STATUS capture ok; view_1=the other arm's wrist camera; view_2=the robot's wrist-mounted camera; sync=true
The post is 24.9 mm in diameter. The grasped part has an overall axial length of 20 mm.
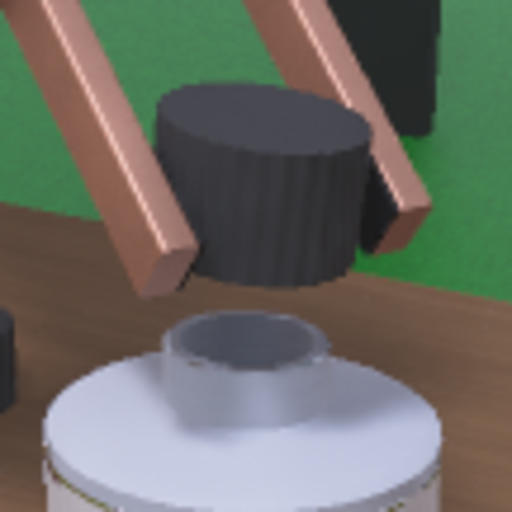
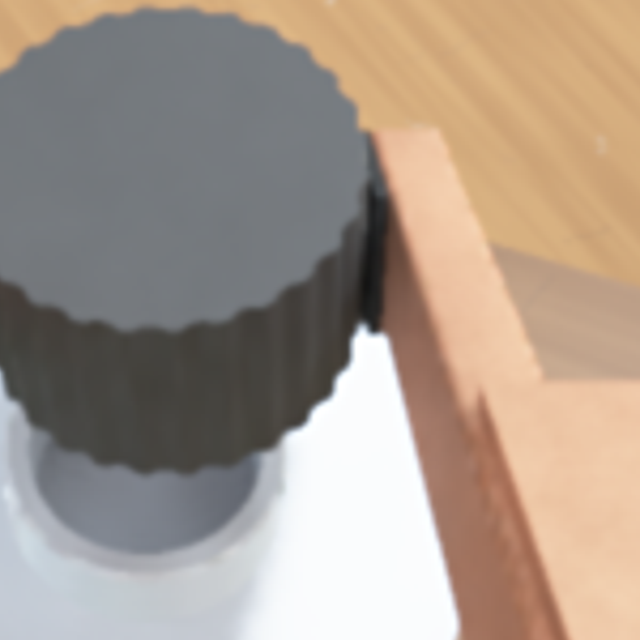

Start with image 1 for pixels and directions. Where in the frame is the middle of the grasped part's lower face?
(250, 246)
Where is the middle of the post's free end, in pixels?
(247, 339)
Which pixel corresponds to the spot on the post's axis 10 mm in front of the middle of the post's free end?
(249, 277)
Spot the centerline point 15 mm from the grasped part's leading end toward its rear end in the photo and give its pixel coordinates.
(262, 148)
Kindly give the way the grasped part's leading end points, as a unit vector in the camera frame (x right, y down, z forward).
[-0.15, 0.86, 0.48]
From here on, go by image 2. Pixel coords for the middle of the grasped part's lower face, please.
(172, 311)
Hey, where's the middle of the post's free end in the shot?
(145, 445)
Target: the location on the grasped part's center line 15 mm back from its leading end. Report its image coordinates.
(162, 197)
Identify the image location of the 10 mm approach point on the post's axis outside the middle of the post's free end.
(145, 390)
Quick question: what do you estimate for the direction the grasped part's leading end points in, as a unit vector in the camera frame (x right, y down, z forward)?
[0.05, 0.61, 0.79]
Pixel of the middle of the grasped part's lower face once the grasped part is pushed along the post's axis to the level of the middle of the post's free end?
(171, 407)
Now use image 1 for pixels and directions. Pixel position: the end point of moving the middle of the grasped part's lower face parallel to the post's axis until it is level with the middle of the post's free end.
(248, 350)
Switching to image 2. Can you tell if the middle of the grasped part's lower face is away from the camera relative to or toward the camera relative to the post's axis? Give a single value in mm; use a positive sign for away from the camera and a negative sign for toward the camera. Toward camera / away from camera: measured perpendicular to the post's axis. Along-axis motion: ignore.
3.7
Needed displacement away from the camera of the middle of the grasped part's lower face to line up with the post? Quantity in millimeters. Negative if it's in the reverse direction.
-3.7
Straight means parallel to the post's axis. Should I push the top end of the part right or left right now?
Right
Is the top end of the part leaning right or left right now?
Left
